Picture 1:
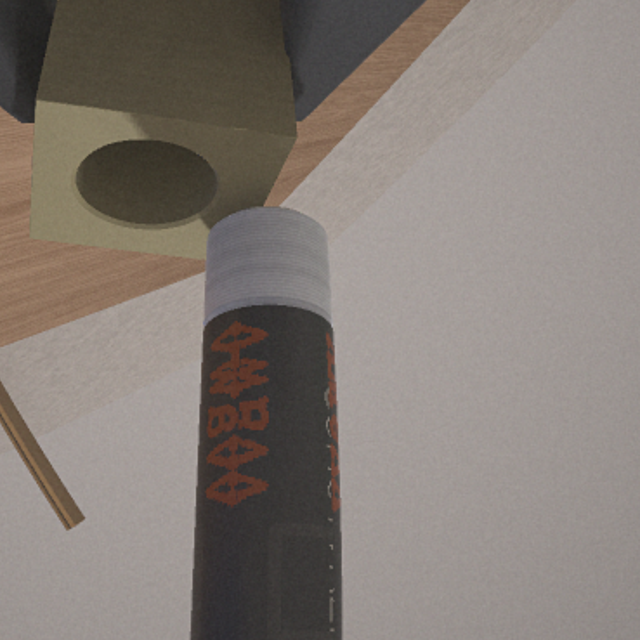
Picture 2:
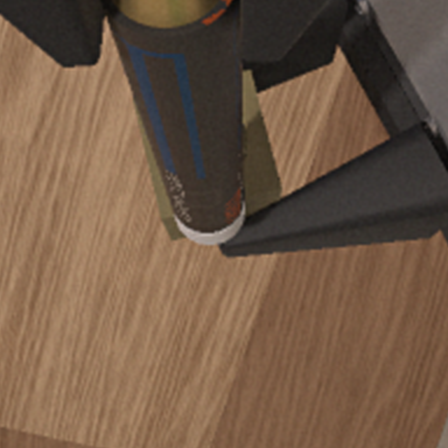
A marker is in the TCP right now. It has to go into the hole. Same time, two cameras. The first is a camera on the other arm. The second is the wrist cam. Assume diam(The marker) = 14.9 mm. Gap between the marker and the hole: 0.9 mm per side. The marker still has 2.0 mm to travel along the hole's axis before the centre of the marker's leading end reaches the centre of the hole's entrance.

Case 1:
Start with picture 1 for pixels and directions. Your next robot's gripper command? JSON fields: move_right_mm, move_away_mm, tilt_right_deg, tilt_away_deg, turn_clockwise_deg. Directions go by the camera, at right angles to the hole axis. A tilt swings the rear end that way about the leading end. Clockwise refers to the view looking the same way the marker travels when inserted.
{"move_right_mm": -14.5, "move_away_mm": -7.2, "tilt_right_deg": 2, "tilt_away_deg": 1, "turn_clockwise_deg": 0}
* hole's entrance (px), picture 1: (146, 188)
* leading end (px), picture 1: (267, 236)
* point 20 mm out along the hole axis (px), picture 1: (137, 345)
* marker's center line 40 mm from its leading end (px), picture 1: (267, 569)
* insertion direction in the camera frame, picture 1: [0.00, -0.83, 0.56]
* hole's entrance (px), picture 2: (209, 139)
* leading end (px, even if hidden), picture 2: (209, 211)
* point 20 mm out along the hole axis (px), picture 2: (206, 114)
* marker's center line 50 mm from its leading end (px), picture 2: (198, 145)
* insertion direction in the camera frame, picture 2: [0.03, 0.18, 0.98]
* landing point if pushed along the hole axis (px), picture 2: (210, 213)
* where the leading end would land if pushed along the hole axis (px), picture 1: (266, 222)
